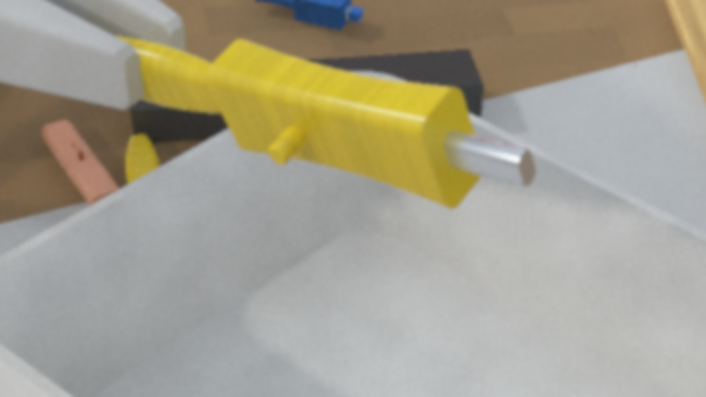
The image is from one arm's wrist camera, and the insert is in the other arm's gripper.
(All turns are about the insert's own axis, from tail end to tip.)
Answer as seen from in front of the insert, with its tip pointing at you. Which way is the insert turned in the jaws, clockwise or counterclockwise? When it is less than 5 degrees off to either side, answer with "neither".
counterclockwise
